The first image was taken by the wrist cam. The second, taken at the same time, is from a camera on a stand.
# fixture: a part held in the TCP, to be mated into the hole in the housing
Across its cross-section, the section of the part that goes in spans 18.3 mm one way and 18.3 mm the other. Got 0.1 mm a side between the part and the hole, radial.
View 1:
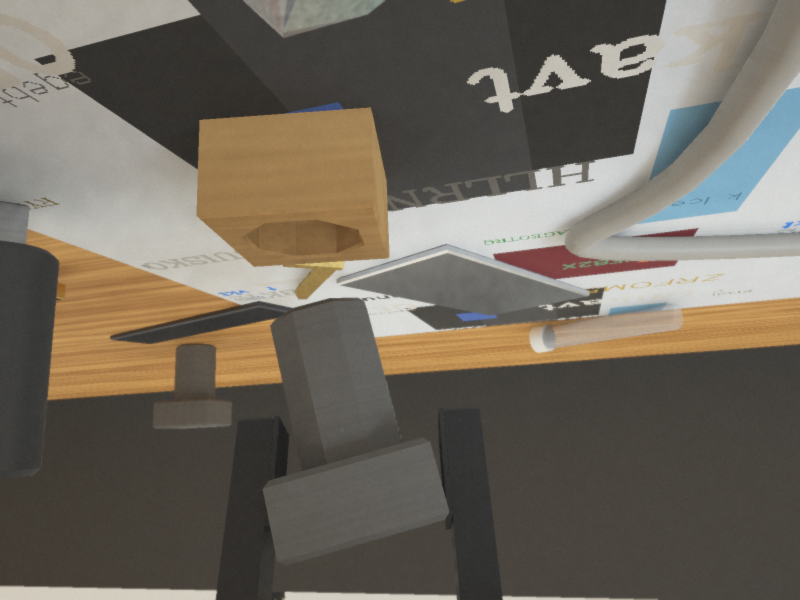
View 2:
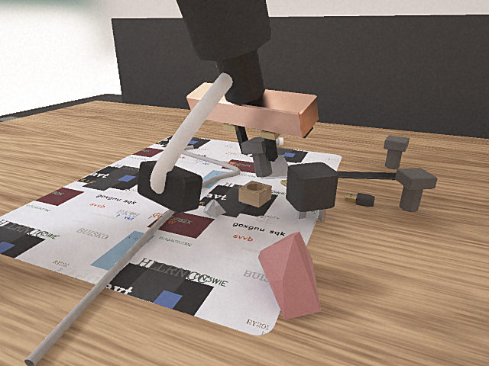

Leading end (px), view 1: [319, 312]
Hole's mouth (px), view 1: [305, 241]
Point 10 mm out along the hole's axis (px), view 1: [305, 298]
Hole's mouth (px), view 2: [255, 186]
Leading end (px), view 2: [264, 174]
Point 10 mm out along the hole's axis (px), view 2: [255, 178]
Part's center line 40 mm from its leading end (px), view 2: [258, 140]
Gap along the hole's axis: 9.0 mm
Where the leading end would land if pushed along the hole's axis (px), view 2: [263, 182]
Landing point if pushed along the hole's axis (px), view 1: [318, 268]

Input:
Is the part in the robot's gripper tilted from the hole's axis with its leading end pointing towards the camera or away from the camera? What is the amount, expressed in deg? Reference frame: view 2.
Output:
Towards, 6°

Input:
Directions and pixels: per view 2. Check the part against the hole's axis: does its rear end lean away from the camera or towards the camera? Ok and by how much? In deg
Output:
Away, 6°

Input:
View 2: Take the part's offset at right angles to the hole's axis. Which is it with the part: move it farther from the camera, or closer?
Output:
Move it closer to the camera, 13.6 mm.

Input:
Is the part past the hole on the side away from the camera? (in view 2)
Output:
Yes

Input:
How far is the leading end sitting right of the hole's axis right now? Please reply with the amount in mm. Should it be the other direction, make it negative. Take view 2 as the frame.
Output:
9.4

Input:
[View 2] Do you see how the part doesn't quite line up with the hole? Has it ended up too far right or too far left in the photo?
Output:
It's ended up too far right.
